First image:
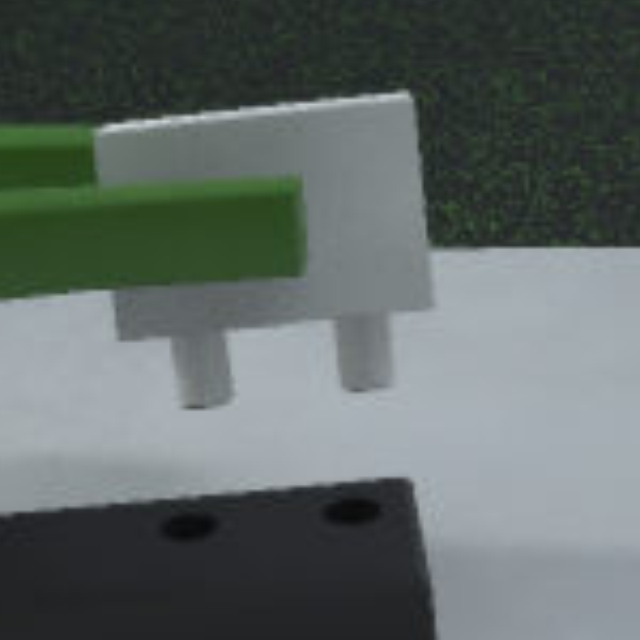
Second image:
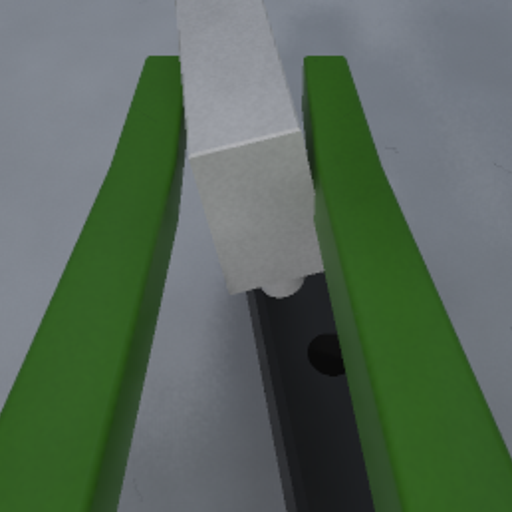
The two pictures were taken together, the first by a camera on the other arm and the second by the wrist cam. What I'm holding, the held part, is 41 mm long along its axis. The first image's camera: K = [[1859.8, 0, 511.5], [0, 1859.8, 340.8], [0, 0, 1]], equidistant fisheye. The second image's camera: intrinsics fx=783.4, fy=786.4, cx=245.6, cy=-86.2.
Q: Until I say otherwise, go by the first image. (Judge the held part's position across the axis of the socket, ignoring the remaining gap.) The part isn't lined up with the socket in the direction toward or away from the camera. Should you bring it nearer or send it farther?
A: Nearer
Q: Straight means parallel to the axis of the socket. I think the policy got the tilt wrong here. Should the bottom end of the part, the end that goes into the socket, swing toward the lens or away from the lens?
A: away
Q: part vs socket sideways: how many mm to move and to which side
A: 4.4 mm, left
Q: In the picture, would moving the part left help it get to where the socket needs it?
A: Yes
